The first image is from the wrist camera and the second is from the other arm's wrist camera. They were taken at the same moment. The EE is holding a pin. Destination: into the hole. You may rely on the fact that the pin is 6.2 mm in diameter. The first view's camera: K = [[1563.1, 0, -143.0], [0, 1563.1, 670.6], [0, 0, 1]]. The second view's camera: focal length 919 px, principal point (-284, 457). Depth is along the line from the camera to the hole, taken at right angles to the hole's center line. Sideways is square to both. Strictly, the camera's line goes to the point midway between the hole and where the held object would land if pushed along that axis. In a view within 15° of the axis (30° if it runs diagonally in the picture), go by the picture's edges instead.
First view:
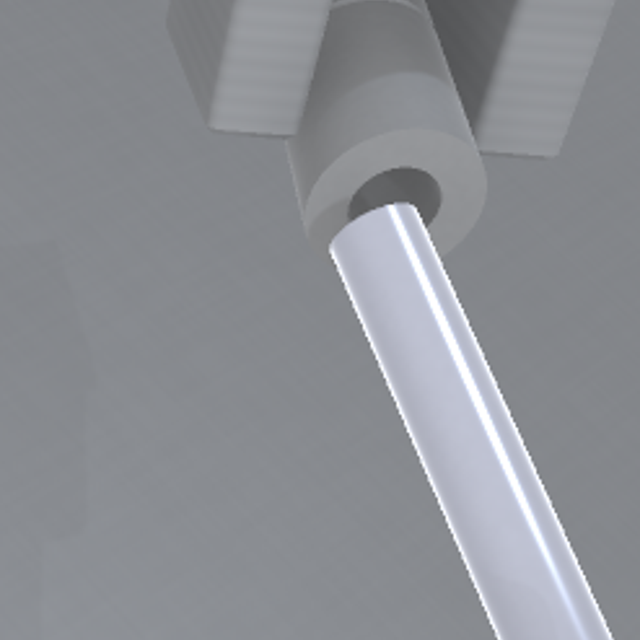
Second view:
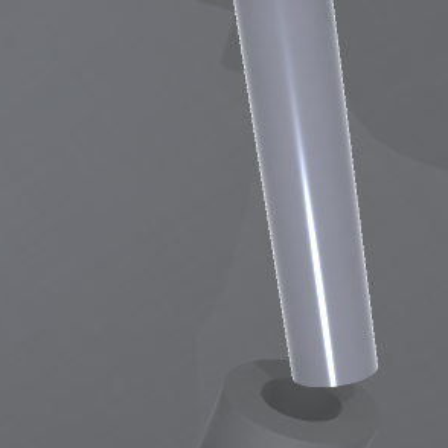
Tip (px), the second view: (334, 372)
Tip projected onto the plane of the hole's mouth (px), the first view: (366, 207)
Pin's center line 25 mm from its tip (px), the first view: (515, 551)
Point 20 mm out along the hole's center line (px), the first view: (450, 399)
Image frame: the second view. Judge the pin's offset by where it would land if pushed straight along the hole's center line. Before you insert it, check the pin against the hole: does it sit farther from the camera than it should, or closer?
Farther
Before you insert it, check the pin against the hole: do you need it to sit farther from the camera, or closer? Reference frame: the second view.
Closer
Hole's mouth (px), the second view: (300, 399)
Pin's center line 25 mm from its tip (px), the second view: (293, 78)
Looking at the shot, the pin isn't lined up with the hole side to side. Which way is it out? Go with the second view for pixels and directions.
Right
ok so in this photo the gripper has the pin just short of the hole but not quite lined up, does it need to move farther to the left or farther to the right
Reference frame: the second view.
farther to the left
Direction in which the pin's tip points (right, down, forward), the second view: [0.34, 0.88, 0.32]
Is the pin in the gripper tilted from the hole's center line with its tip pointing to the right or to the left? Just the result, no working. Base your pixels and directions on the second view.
Right
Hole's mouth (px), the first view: (394, 206)
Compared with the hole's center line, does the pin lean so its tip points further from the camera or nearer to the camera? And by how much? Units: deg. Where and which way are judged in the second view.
Nearer, 4 degrees
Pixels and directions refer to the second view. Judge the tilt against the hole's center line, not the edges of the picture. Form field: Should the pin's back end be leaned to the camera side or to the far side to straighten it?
The back end should be leaned 4° to the camera side.
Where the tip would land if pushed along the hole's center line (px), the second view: (322, 397)
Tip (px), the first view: (373, 231)
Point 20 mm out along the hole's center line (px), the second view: (400, 183)
